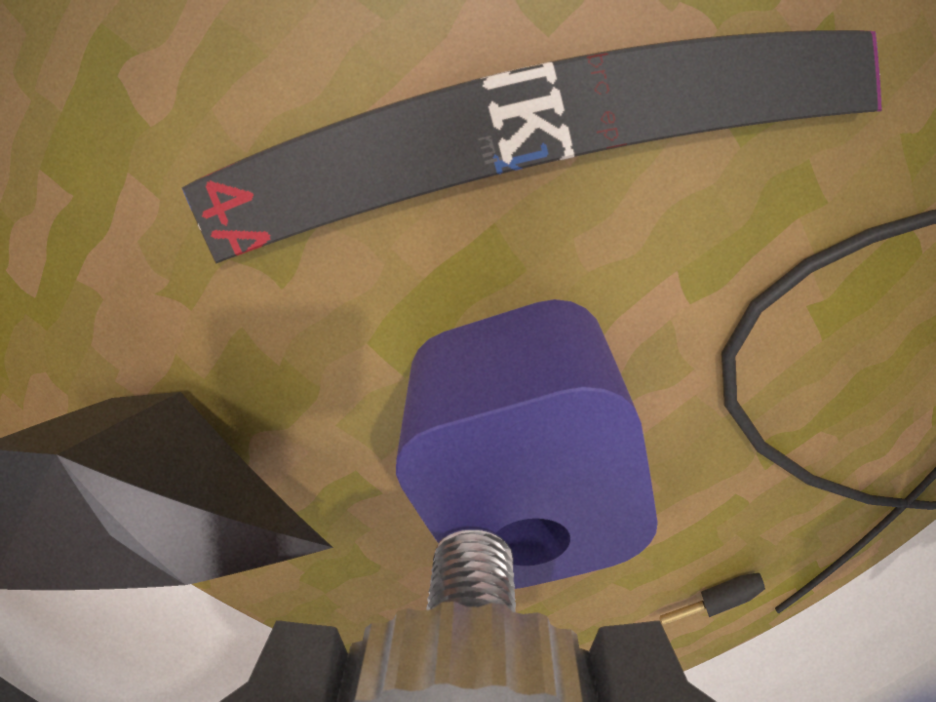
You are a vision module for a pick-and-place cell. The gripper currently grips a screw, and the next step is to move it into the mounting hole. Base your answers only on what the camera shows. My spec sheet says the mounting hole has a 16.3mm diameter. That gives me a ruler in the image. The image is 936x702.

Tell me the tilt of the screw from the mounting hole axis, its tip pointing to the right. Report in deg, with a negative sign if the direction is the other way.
1
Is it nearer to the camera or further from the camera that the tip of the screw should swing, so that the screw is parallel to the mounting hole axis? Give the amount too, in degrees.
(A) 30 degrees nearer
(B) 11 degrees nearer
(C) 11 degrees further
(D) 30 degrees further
B
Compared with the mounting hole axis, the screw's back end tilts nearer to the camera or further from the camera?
Nearer
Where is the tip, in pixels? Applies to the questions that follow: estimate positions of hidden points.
(472, 555)
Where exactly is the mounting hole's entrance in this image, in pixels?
(530, 543)
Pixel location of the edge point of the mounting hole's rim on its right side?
(570, 540)
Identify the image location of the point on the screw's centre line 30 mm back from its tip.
(469, 680)
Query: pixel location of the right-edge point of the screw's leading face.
(509, 554)
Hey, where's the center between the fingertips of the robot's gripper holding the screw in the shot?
(467, 659)
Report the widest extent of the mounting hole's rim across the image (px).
80 px
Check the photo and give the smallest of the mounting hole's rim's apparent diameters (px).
47 px
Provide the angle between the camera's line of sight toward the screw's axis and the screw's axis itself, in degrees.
44 degrees
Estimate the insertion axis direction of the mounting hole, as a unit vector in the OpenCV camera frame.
[0.00, -0.53, 0.85]
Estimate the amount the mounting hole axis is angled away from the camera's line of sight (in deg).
53 degrees
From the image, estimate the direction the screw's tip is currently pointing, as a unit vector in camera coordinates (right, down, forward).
[0.03, -0.36, 0.93]
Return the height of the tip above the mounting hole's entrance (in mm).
2 mm
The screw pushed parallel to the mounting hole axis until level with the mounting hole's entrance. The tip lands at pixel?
(472, 546)
